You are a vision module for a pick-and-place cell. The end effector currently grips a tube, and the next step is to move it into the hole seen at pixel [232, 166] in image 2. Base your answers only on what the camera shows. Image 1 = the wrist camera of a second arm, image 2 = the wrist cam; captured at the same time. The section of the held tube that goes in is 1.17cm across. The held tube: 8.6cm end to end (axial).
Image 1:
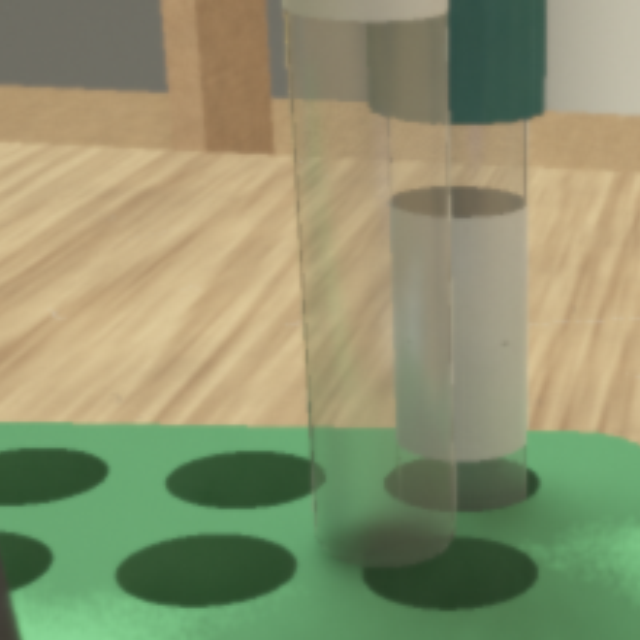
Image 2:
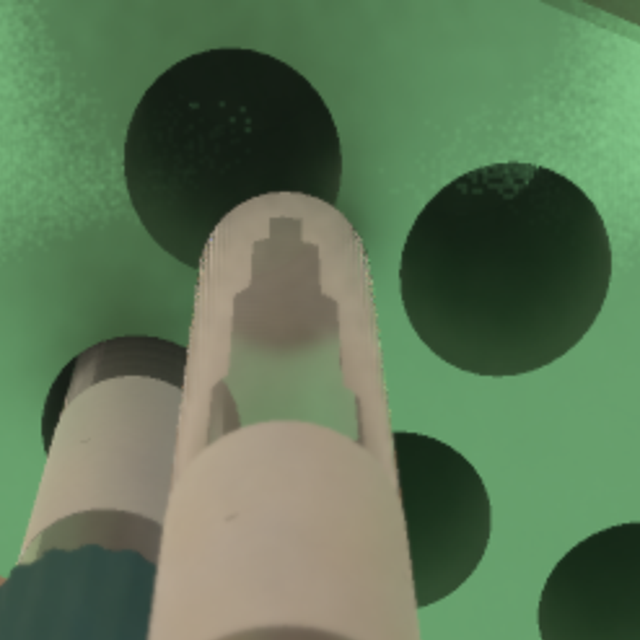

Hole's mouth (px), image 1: (450, 571)
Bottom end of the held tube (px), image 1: (386, 540)
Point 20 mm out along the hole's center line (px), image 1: (446, 333)
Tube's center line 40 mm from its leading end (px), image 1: (367, 46)
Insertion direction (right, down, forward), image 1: [-0.04, 0.90, 0.43]
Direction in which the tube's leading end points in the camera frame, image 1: [-0.04, 0.89, 0.46]
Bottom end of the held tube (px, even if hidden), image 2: (284, 278)
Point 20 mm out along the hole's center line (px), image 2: (221, 262)
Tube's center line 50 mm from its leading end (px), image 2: (284, 603)
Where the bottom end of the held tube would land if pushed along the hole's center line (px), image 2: (284, 277)
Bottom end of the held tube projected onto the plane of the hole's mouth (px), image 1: (386, 543)

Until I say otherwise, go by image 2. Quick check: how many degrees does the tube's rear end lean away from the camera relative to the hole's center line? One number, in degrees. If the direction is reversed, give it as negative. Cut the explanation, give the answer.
-1

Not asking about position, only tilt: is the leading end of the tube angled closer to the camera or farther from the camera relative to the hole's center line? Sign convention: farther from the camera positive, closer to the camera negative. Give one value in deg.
+1

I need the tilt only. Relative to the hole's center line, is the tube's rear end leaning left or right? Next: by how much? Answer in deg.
0°

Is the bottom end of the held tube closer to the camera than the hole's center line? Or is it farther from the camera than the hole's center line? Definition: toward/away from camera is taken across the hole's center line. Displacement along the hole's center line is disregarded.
Farther

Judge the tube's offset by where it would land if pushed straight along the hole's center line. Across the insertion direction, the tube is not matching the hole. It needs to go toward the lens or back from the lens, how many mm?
Toward the lens, 7 mm.
